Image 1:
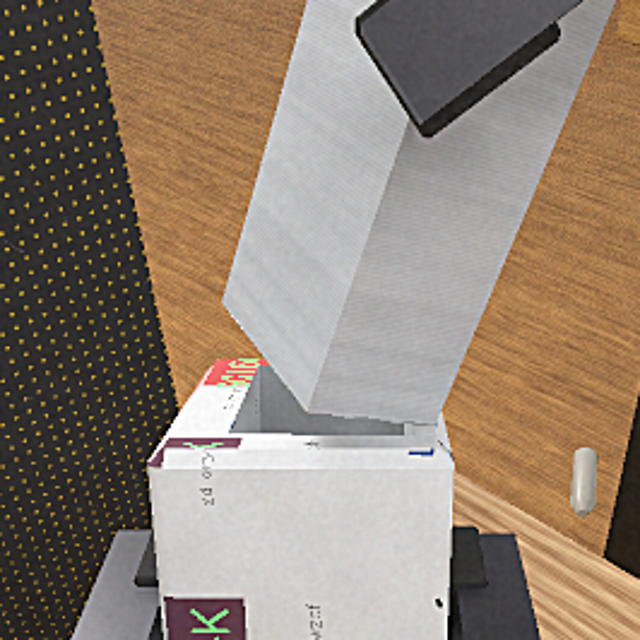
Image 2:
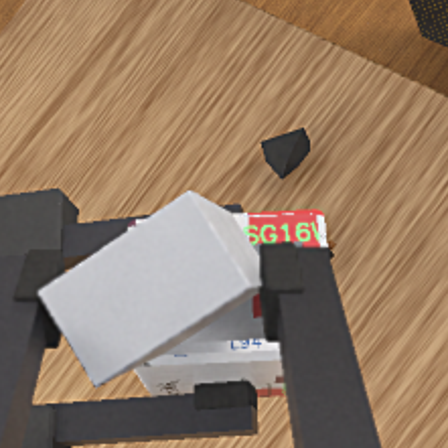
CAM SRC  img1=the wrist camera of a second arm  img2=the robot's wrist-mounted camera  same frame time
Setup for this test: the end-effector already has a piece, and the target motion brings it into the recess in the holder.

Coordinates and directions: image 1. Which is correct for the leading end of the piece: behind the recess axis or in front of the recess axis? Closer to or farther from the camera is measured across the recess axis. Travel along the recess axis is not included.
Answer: in front
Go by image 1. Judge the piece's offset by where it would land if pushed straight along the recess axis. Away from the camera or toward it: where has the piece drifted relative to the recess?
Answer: Toward it
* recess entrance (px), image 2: (231, 291)
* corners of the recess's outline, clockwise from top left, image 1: (258, 365), (405, 365), (415, 435), (227, 434)
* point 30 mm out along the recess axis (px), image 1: (324, 176)
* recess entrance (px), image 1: (327, 395)
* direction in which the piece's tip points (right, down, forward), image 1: [-0.33, 0.82, 0.46]
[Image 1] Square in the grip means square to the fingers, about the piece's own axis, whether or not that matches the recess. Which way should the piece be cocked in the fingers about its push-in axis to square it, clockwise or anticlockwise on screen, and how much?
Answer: clockwise, 31°
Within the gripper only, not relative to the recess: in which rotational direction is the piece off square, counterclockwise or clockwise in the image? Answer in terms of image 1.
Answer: Counterclockwise
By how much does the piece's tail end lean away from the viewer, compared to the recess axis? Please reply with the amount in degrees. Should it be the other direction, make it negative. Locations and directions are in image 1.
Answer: -8
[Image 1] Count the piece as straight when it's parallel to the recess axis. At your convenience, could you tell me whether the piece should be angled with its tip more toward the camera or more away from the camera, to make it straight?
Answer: Toward
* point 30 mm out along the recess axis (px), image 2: (225, 245)
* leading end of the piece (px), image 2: (197, 283)
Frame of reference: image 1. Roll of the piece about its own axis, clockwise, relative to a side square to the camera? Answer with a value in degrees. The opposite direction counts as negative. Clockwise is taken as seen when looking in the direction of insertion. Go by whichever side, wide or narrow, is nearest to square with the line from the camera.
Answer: -32
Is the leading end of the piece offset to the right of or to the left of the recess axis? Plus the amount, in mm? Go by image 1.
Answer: left, 1 mm
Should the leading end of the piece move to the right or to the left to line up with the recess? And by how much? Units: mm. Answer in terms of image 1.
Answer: right, 1 mm
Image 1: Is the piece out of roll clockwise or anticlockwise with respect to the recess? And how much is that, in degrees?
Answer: anticlockwise, 29 degrees
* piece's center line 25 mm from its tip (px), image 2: (176, 286)
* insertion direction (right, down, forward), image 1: [0.00, 0.92, 0.38]
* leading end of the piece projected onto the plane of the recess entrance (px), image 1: (323, 410)
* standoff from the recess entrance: 7 mm
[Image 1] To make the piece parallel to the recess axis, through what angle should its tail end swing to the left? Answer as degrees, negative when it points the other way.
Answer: 19
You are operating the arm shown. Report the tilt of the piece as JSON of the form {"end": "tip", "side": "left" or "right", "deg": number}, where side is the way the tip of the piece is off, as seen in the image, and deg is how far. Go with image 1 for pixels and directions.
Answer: {"end": "tip", "side": "left", "deg": 19}
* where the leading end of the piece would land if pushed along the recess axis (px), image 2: (199, 292)
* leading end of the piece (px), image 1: (322, 363)
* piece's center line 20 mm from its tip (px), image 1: (372, 219)
